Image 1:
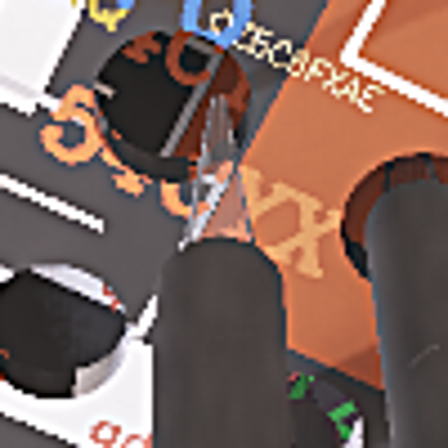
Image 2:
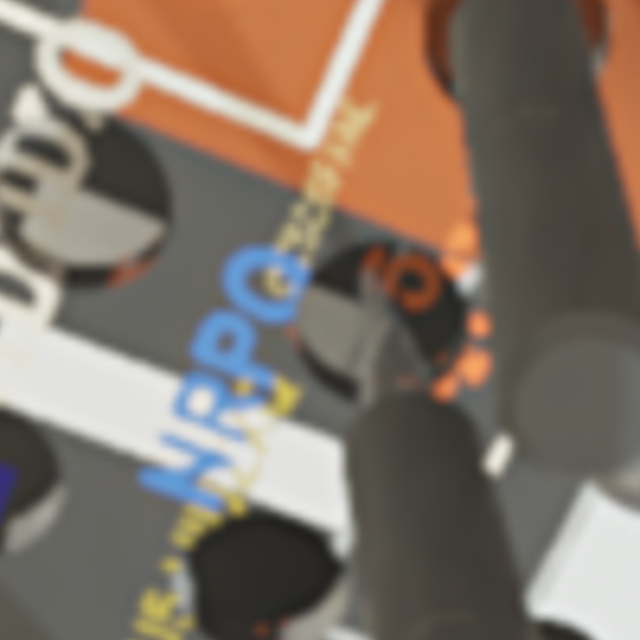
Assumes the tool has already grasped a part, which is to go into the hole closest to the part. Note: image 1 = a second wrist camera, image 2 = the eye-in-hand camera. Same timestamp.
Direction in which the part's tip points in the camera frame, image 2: [-0.14, -0.54, 0.83]
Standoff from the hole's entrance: 0.0002 m
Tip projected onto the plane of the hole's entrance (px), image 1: (218, 101)
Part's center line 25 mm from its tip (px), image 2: (404, 423)
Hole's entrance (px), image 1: (172, 107)
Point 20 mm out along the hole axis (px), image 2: (387, 443)
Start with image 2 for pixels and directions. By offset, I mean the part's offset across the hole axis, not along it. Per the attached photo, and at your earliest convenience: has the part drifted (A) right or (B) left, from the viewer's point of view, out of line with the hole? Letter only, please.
B
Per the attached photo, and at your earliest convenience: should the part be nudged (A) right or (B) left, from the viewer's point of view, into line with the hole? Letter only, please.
A
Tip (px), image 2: (371, 278)
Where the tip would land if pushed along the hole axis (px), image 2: (371, 277)
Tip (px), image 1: (218, 102)
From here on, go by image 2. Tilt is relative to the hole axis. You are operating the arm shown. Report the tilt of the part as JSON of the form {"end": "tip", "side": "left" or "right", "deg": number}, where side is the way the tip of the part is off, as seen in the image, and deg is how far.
{"end": "tip", "side": "left", "deg": 4}
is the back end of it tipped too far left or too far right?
right
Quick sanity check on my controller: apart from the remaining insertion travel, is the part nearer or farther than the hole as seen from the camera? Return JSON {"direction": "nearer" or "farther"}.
{"direction": "nearer"}
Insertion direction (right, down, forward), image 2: [-0.06, -0.55, 0.83]
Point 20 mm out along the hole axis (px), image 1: (169, 212)
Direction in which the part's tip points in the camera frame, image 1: [0.00, -0.65, 0.76]
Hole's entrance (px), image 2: (382, 326)
